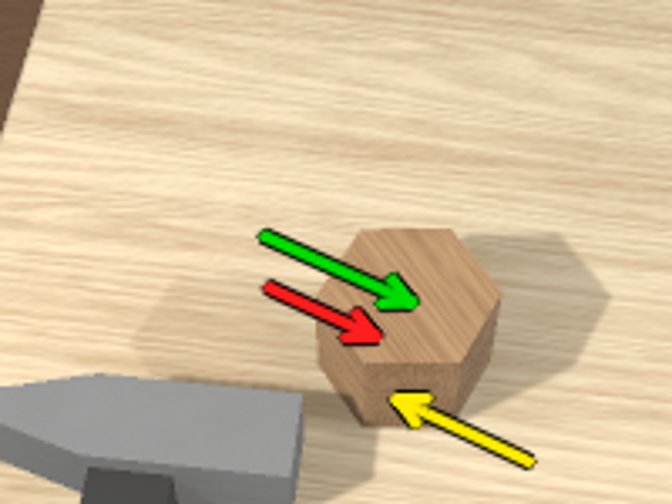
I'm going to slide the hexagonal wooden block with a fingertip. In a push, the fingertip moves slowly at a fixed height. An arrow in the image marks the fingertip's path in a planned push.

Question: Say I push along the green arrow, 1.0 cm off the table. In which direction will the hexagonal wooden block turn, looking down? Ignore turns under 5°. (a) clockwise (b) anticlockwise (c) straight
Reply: a

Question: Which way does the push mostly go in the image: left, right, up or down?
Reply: right

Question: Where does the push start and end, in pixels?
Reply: From (264, 236) to (410, 302)
